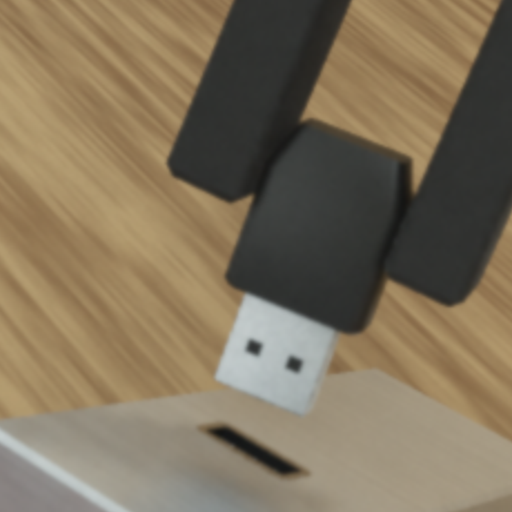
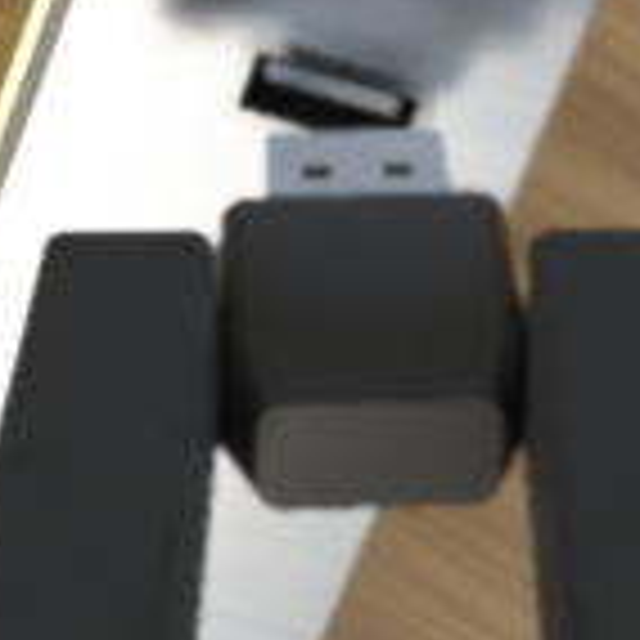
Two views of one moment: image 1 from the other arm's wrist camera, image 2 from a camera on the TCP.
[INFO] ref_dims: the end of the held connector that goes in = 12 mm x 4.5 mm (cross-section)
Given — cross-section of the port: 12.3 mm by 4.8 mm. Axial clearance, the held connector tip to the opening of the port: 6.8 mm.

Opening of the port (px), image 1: (253, 450)
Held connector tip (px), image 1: (263, 394)
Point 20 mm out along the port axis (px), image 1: (309, 300)
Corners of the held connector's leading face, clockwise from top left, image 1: (212, 379), (223, 371), (312, 409), (303, 418)
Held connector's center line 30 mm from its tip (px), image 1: (347, 166)
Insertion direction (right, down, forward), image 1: [-0.35, 0.92, 0.15]
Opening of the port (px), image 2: (328, 104)
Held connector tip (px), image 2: (352, 159)
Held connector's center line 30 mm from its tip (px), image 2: (376, 419)
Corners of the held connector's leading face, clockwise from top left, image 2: (263, 131), (442, 127), (441, 186), (263, 190)
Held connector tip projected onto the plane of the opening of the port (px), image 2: (348, 111)
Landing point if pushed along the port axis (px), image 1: (244, 445)
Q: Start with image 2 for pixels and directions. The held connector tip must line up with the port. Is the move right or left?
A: Left
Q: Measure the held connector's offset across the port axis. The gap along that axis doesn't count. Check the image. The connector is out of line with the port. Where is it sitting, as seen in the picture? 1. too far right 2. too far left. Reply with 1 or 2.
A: 1
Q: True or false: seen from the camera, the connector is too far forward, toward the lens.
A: False
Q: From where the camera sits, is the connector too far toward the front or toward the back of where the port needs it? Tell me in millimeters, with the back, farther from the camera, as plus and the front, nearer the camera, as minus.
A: +1 mm
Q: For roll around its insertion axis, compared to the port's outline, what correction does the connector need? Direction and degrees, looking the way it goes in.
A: Clockwise 20°
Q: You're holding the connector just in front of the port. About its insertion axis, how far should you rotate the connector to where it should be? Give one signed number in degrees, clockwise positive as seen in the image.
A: +20°
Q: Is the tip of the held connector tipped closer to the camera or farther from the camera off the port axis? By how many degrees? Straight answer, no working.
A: 0°
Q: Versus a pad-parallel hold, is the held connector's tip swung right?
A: No
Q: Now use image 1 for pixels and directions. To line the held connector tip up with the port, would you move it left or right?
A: Right
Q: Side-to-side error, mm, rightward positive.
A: -1 mm
